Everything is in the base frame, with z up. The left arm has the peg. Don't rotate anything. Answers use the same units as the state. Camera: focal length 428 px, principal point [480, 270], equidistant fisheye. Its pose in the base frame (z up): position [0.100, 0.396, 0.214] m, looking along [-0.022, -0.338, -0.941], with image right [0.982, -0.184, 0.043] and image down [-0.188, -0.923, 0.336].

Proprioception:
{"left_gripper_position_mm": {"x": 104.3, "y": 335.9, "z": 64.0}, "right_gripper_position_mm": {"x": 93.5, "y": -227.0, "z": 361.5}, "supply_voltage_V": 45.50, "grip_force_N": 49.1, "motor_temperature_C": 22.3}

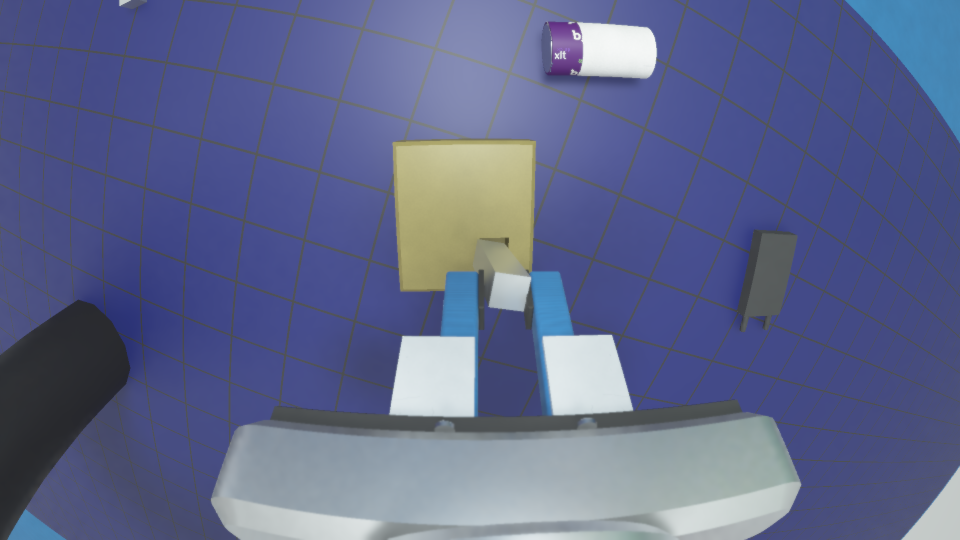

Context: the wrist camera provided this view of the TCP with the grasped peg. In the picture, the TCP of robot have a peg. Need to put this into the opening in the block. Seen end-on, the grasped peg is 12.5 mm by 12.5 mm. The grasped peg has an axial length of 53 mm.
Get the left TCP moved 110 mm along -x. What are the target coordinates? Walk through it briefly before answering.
Now at {"x": 104.3, "y": 335.9, "z": 64.0}
Move by {"x": -110.0, "y": 0.0, "z": 0.0}
x: 104.3 - 110.0 = -5.7
y: 335.9 + 0.0 = 335.9
z: 64.0 + 0.0 = 64.0
Final answer: {"x": -5.7, "y": 335.9, "z": 64.0}

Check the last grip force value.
49.1 N
